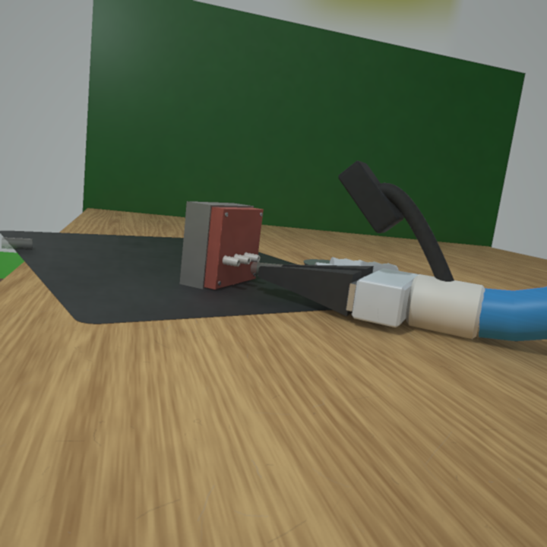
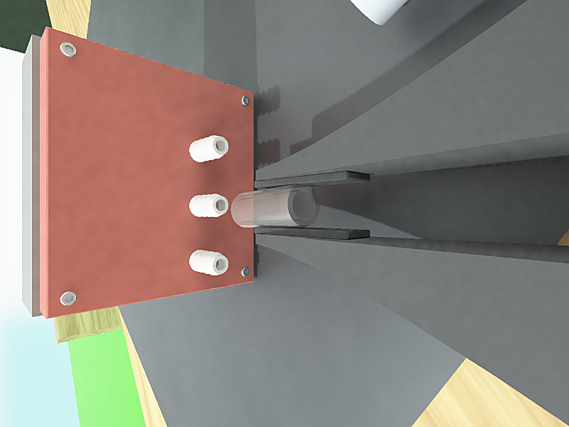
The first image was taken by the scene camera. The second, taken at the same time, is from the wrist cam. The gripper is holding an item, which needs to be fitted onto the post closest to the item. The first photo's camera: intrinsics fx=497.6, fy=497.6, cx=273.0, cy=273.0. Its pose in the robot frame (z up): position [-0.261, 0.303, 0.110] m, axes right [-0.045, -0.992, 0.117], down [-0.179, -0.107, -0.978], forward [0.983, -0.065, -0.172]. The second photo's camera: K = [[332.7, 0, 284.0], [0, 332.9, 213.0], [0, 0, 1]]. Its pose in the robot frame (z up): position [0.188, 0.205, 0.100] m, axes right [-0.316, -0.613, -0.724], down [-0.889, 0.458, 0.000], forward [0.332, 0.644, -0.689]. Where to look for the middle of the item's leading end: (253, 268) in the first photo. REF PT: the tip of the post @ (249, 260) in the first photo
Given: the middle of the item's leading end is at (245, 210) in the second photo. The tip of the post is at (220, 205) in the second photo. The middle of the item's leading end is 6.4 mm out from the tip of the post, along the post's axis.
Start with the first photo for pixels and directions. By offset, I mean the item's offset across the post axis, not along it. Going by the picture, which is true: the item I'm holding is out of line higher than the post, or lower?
lower
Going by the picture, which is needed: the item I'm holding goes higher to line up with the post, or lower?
higher
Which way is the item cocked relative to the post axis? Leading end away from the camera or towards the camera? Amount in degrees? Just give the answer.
Towards, 2 deg
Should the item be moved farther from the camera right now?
Yes
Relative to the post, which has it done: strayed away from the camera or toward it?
toward
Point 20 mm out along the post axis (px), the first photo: (266, 264)
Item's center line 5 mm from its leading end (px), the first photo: (257, 268)
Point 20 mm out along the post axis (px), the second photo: (254, 204)
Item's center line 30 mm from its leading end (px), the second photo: (300, 205)
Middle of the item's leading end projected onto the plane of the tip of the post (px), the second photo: (235, 210)
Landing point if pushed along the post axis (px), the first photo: (247, 267)
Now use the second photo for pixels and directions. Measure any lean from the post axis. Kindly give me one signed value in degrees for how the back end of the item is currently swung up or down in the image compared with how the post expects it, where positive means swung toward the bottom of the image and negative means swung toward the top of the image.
-3°
